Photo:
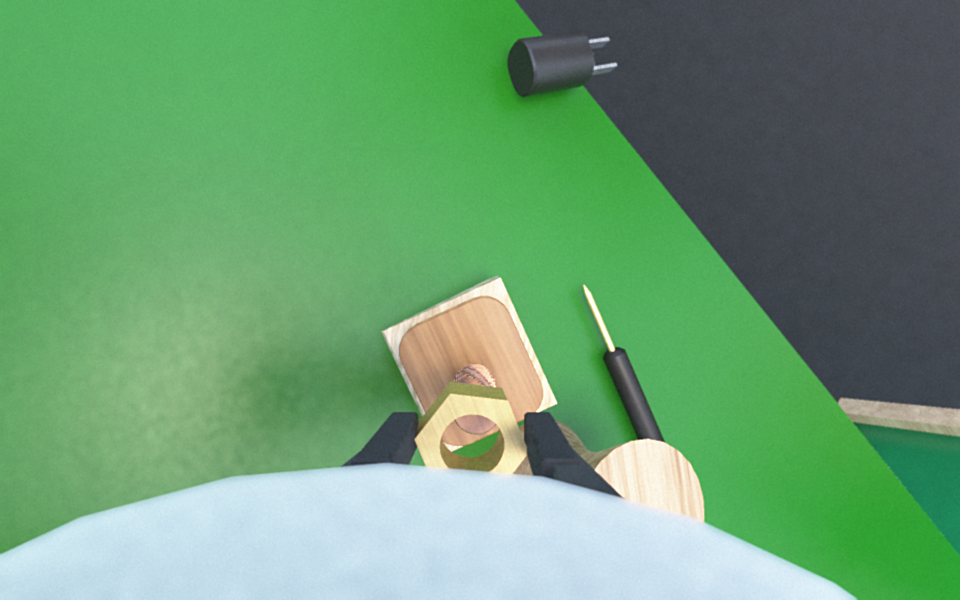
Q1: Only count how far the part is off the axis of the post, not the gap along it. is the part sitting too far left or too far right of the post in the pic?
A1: too far left

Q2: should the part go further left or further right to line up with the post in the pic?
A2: further right

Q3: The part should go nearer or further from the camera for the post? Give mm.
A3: Further, 1.1 mm.

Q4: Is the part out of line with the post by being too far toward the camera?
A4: Yes
